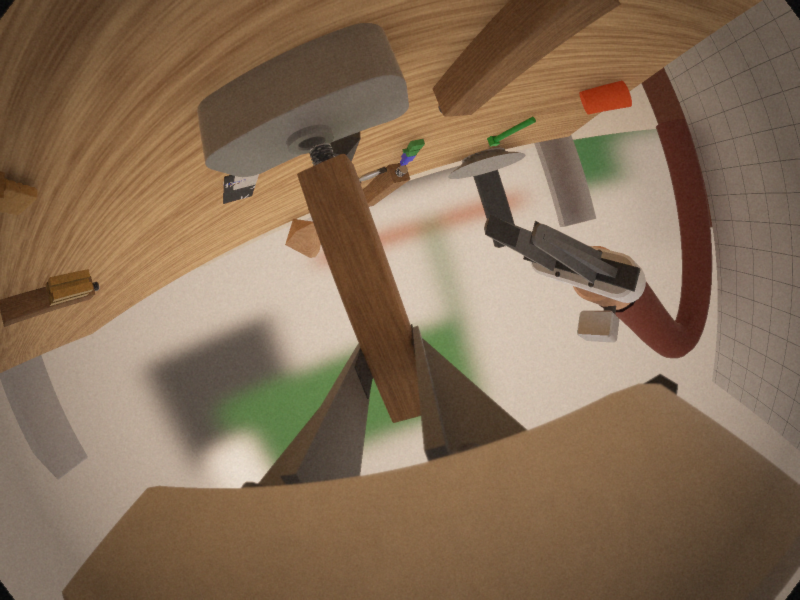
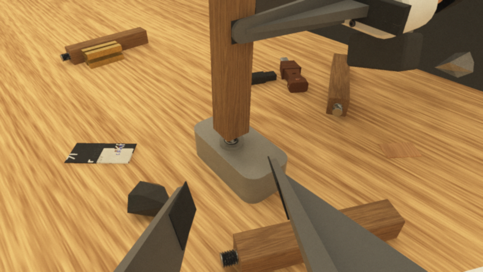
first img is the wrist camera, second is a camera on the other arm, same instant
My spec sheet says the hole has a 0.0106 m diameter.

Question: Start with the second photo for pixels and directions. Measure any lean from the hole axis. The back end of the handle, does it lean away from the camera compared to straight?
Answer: No
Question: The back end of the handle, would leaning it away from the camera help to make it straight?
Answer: Yes
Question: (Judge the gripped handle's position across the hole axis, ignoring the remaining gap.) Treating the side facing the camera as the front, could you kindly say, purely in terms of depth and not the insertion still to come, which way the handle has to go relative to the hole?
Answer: Toward the back
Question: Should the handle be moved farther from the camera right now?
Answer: Yes
